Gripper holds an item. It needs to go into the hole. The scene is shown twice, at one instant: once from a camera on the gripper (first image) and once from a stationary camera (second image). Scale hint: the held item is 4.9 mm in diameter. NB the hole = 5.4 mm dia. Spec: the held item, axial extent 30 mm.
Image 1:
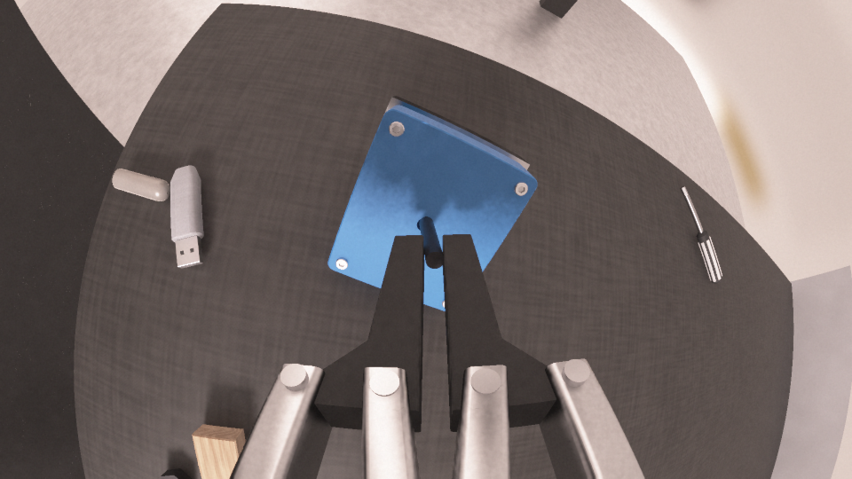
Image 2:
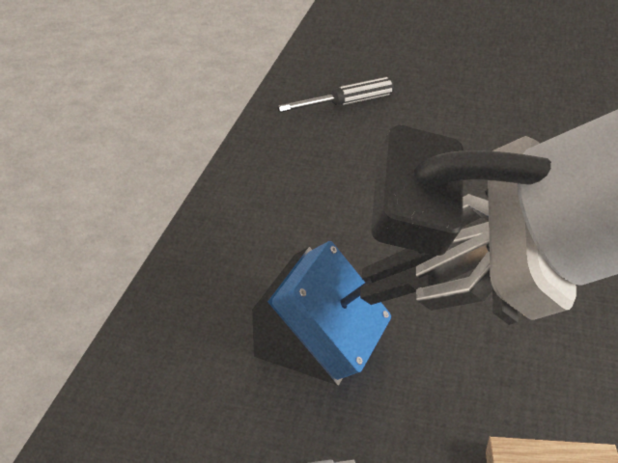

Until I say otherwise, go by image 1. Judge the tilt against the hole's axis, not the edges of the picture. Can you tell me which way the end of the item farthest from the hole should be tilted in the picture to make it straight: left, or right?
Left
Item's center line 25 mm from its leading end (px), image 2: (369, 284)
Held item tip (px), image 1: (426, 223)
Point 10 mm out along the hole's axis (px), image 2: (355, 299)
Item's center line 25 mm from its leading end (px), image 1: (433, 252)
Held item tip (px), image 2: (343, 302)
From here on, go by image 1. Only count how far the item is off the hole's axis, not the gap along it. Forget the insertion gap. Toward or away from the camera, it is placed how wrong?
Too much toward the camera
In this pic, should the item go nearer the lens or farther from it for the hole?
Farther
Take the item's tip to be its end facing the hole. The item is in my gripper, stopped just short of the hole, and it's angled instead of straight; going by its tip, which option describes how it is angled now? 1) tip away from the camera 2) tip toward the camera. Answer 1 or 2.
1
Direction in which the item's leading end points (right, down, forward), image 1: [-0.07, -0.37, 0.93]
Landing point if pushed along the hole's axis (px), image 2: (342, 303)
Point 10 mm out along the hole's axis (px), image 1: (424, 239)
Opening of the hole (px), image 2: (343, 304)
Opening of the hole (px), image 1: (424, 225)
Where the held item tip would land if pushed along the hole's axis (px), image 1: (426, 222)
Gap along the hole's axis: 1 mm
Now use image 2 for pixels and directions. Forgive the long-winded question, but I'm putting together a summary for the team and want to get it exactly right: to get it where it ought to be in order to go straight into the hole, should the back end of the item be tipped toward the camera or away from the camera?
Away
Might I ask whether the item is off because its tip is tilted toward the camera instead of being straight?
No
